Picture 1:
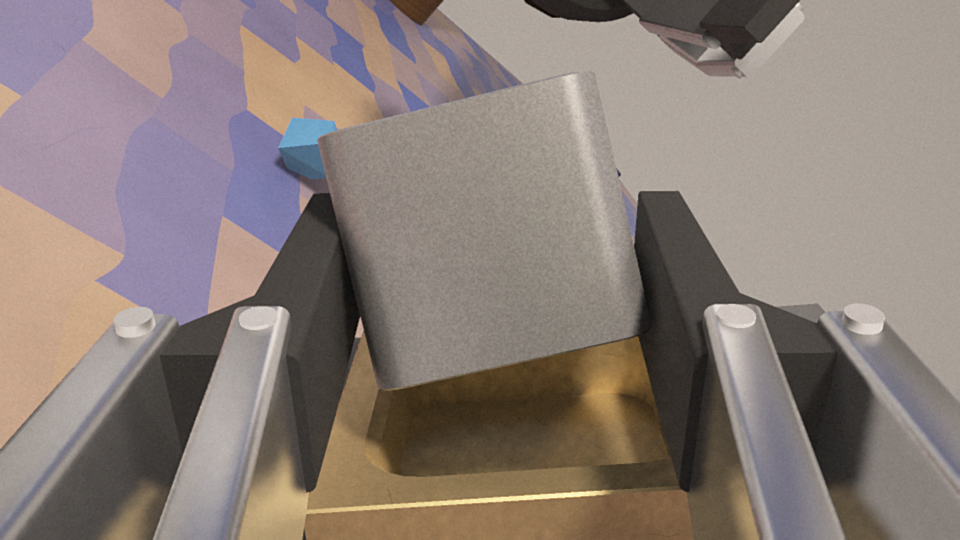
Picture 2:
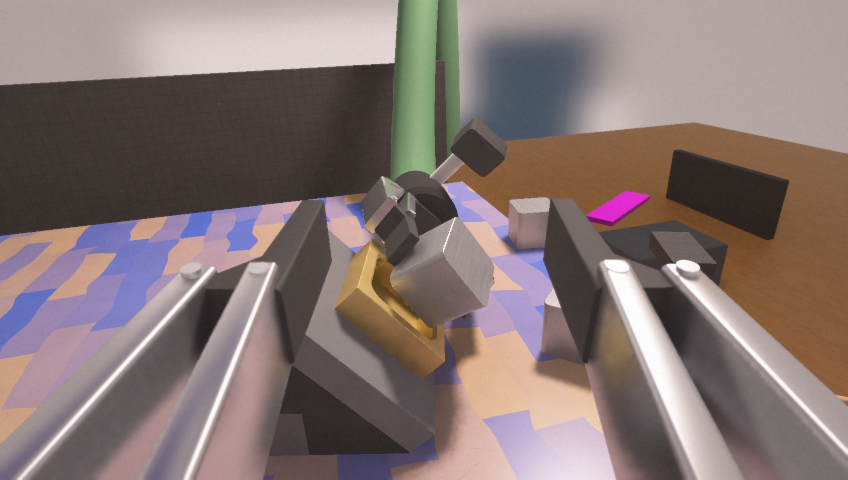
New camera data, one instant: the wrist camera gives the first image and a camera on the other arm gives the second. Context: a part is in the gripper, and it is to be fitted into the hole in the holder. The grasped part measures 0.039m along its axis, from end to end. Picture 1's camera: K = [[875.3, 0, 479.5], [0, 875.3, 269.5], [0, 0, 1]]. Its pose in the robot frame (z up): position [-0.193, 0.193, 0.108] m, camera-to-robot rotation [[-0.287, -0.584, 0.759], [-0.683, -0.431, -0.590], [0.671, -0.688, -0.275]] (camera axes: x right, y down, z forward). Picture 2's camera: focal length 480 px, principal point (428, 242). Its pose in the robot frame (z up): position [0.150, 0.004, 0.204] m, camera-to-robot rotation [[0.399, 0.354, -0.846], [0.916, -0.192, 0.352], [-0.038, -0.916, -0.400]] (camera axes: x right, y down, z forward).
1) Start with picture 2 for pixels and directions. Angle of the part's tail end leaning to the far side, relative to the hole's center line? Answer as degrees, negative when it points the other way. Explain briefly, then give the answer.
If it were straight, the part would be seen about 69° from end-on
It's seen about 57° from end-on
Its tail end leans 69 - 57 = 12° to the near side, so its leading end points to the far side
So: -12
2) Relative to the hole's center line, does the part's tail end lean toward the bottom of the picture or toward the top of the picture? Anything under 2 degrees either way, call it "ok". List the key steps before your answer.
Leading end at (418, 284)
30 mm back along its center line: (458, 265)
If it were straight, that would be at (454, 252)
The difference has a component of 12.2 px toward the bottom of the picture
At about 1.72 px/mm, that's 12.2 / 1.72 = 7.1 mm
Its tail end leans asin(7.1 / 30) = 14° that way, so its leading end points toward the top of the picture
So: Down
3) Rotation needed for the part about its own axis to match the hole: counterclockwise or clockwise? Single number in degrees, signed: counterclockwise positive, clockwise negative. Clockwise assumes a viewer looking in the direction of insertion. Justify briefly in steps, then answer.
Across its leading end, its midline runs from (397, 259) to (439, 308)
Matched to the hole, that would run from (397, 259) to (439, 308)
So it's rolled about 0°
So: 0
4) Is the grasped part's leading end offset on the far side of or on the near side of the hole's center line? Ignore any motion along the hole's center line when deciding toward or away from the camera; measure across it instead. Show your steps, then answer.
Picture 2: leading end at (418, 284), hole at (406, 294)
Picture 1: leading end at (516, 341), hole at (526, 383)
Let g be the gap along the axis, d the offset away from picture 2's camera, and s the offset downward in picture 2
s ≈ 0.3 mm
In picture 2 it looks 9.9 mm out along the axis: 0.92 g + 0.39 d = 9.9
In picture 1 it looks 7.2 mm out along the axis: 0.88 g - 0.45 d + 0.16 s = 7.2
Solving: g = 9.6 mm, d = 2.8 mm
So: Far side
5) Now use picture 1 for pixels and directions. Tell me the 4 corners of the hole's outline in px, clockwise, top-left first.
(402, 334), (645, 316), (697, 451), (369, 472)
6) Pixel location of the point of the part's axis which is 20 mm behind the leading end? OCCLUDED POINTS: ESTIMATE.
(489, 225)
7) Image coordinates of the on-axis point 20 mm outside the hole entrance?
(518, 277)
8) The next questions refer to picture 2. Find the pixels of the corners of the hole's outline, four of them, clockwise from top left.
(380, 251), (434, 299), (434, 342), (371, 289)
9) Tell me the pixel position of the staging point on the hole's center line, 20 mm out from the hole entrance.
(429, 274)
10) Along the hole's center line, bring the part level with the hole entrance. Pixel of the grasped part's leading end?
(408, 293)
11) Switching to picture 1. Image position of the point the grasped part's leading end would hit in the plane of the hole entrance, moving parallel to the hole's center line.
(520, 391)
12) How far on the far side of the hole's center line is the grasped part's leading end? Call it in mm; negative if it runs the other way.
-2.6
